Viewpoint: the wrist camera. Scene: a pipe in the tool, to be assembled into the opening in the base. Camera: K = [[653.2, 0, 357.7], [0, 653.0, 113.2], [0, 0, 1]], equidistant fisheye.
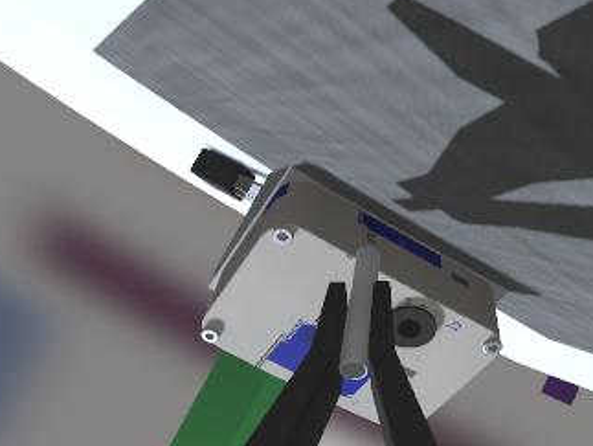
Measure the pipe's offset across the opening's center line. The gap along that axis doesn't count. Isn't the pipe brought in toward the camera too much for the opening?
Yes
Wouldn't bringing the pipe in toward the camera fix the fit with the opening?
No
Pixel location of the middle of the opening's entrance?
(409, 329)
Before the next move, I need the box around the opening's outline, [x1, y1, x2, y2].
[396, 319, 422, 338]
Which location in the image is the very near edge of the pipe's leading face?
(368, 245)
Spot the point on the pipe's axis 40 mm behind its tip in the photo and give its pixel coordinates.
(356, 345)
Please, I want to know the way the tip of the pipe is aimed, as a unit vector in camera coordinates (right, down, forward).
[0.09, -0.40, 0.91]
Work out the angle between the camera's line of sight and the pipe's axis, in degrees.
37°
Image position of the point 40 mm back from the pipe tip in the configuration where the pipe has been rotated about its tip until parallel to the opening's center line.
(359, 345)
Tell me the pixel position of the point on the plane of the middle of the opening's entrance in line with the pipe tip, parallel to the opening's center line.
(369, 240)
